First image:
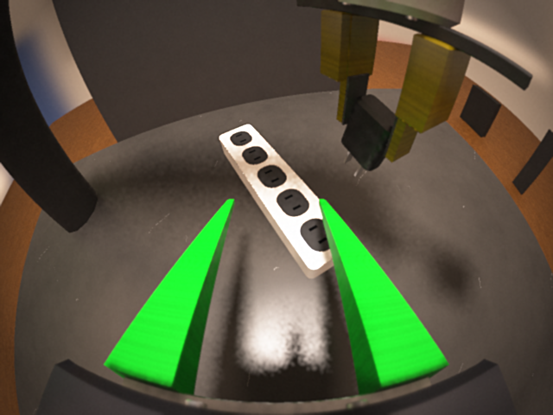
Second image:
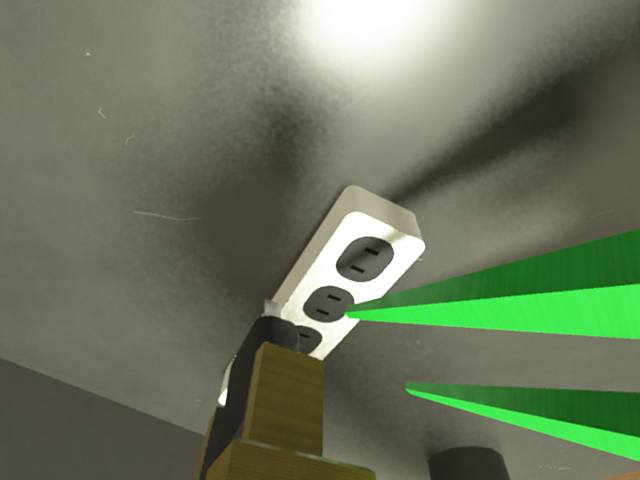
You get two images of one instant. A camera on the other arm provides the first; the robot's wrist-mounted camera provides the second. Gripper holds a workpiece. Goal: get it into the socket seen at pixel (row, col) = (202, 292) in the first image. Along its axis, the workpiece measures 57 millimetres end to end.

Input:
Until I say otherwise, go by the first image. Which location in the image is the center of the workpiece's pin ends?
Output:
(352, 167)

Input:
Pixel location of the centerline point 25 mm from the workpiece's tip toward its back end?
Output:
(363, 146)

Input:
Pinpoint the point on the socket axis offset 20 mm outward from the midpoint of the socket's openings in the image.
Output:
(292, 186)

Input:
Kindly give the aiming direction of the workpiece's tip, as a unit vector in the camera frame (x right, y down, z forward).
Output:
[-0.03, 0.42, 0.91]

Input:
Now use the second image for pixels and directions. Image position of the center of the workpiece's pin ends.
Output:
(266, 314)

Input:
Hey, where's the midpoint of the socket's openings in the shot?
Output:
(328, 305)

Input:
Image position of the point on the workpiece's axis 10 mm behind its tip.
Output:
(265, 332)

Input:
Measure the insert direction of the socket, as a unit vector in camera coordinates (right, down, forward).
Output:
[0.02, -0.62, 0.78]

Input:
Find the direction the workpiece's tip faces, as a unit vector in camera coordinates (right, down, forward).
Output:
[-0.09, -0.47, 0.88]

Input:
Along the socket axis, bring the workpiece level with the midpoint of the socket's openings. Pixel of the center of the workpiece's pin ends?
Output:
(276, 252)

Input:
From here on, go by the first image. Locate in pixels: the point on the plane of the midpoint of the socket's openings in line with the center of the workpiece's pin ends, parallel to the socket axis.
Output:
(343, 198)

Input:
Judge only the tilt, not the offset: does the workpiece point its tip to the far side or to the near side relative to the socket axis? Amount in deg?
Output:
9° to the far side

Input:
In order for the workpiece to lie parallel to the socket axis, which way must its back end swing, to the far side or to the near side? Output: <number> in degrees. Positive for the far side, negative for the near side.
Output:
9

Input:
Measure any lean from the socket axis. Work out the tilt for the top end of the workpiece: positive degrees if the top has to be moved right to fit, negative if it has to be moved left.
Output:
-8°

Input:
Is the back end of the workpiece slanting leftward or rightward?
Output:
It slants rightward.

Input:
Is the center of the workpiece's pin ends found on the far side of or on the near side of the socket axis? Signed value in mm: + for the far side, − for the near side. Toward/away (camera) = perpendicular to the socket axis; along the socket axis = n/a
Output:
11

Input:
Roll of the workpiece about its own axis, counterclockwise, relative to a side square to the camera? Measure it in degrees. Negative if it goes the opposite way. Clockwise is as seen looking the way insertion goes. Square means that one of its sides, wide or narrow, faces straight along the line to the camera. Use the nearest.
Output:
-27
